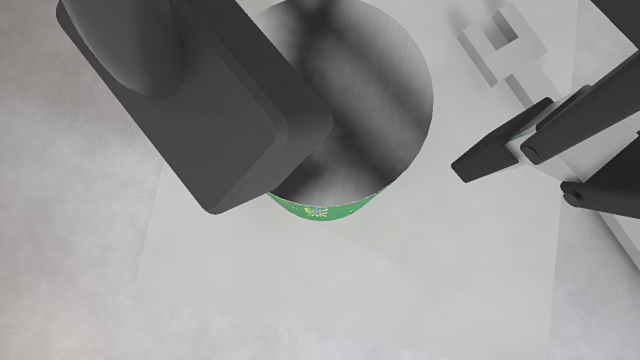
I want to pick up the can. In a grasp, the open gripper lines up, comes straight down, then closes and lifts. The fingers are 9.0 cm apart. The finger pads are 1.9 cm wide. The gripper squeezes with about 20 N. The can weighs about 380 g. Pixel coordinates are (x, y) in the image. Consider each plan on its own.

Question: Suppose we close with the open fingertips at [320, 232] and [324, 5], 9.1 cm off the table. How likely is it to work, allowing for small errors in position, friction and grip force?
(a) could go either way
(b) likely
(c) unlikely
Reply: b

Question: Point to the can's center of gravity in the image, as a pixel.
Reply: [322, 137]

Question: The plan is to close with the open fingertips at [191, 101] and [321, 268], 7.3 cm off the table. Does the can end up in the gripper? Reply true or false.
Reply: false

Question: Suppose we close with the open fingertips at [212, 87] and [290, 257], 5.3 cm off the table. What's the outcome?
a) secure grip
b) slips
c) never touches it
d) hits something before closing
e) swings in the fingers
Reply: b

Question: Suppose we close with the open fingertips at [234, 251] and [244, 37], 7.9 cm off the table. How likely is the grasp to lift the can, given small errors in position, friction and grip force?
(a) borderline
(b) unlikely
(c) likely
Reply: b
